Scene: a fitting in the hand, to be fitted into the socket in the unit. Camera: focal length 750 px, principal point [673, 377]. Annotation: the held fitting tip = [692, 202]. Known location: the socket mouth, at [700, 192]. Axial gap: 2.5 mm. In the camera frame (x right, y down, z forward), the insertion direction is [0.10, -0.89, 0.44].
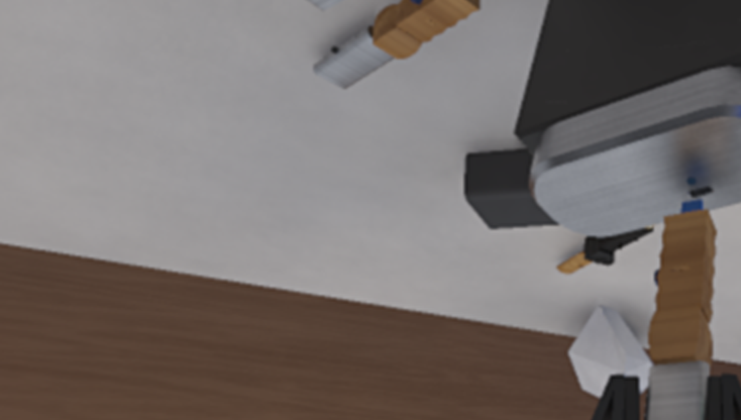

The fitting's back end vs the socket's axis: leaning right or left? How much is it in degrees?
right, 2 deg

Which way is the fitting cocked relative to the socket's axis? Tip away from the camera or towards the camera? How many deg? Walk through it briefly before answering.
If it were straight, the fitting would be seen about 51° from end-on
It's seen about 47° from end-on
Its back end leans 51 - 47 = 4° towards the camera, so its tip points away from the camera
So: away, 4 deg
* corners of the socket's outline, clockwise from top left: [687, 192], [709, 186], [713, 192], [691, 198]
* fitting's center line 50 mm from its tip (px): [675, 418]
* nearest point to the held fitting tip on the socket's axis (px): [699, 201]
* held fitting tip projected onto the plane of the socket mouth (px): [693, 193]
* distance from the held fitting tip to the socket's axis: 1.4 mm
